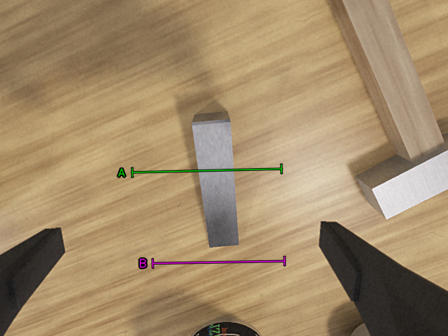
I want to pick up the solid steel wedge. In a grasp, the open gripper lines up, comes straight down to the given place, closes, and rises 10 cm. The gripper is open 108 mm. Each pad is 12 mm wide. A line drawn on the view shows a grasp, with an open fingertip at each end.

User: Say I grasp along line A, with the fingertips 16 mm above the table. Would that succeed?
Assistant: Yes.
